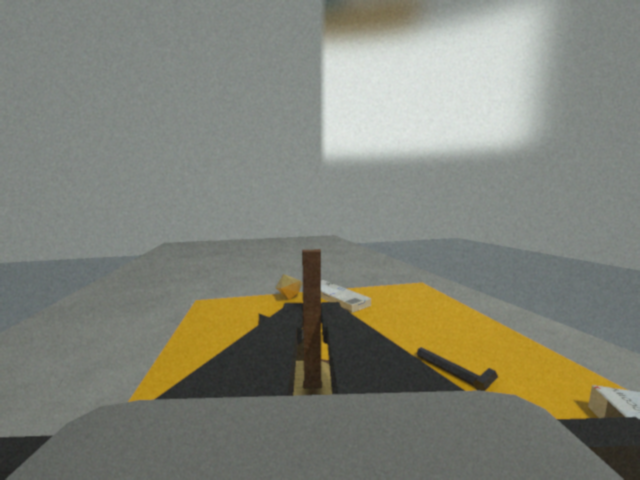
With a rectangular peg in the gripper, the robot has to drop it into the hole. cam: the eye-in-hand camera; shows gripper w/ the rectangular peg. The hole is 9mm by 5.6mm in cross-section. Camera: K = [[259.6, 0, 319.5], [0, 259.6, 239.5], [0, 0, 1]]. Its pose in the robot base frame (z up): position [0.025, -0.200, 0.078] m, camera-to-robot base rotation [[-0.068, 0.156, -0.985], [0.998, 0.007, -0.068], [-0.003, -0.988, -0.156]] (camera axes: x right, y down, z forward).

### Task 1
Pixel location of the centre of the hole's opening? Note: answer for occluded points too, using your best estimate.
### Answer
(312, 384)
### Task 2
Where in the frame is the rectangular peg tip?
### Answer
(312, 383)
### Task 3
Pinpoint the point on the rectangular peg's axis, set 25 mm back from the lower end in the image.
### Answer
(312, 333)
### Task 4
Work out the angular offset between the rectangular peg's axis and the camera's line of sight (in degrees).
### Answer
52
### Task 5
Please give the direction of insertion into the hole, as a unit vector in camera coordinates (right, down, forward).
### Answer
[0.00, 0.99, 0.16]
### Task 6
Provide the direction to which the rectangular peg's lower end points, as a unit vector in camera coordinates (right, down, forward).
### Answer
[0.00, 0.99, 0.16]
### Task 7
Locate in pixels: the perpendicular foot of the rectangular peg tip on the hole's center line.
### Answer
(312, 384)
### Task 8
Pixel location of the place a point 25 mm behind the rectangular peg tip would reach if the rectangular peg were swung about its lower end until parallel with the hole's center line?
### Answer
(312, 333)
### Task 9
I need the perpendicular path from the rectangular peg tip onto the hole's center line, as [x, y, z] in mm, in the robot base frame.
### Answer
[0.1, 0.0, 0.0]
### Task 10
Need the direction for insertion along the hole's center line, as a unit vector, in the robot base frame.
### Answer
[0.00, 0.00, -1.00]
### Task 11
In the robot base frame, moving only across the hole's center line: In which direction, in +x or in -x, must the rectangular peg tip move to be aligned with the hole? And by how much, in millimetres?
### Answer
0 mm
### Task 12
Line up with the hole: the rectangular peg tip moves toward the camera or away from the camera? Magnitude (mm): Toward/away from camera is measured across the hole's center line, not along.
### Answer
0 mm
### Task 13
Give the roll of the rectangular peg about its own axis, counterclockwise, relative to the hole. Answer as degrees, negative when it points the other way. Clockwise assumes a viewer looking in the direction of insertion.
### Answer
0
